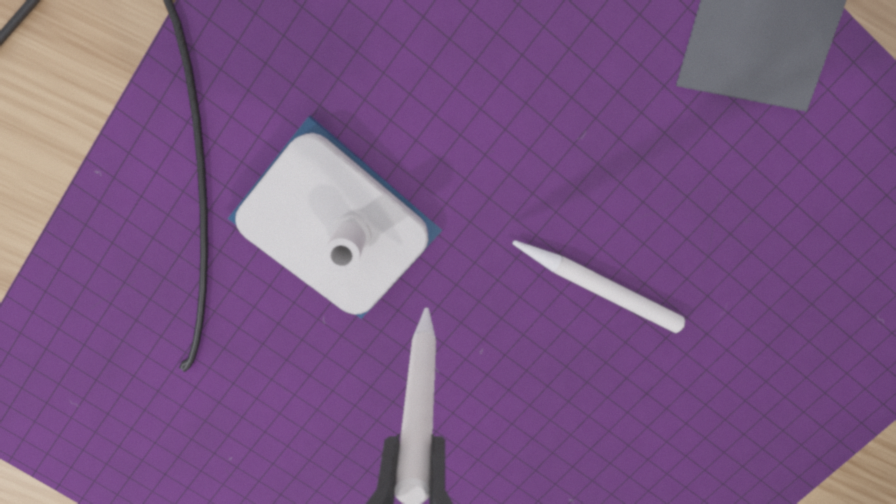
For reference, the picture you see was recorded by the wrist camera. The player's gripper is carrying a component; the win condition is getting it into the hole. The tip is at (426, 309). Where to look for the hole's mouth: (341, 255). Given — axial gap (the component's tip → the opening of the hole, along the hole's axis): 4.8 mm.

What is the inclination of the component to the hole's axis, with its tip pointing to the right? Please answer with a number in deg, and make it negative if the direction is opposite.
2

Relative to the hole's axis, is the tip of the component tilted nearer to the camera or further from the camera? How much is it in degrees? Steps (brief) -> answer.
If it were straight, the component would be seen about 25° from end-on
It's seen about 29° from end-on
Its tail end leans 29 - 25 = 4° further from the camera, so its tip points nearer to the camera
Answer: nearer, 4°

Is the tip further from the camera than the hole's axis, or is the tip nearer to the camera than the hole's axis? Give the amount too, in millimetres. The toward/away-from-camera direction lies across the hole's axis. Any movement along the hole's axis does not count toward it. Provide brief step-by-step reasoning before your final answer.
Tip at (426, 309), hole at (341, 255)
Gap along the axis ≈ 4.8 mm
Pushed straight in, it lands at (426, 304)
Its miss has a component of 33.8 px further from the camera
Scale that way ≈ 2.3 px/mm
Offset = 33.8 / 2.3 = 14.7 mm
Answer: further, 14.7 mm
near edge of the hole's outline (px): (343, 245)
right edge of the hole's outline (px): (352, 257)
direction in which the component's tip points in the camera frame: [0.00, -0.38, 0.93]
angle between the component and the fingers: 0°
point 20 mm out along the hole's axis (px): (333, 274)
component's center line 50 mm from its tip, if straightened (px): (428, 378)
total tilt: 4°
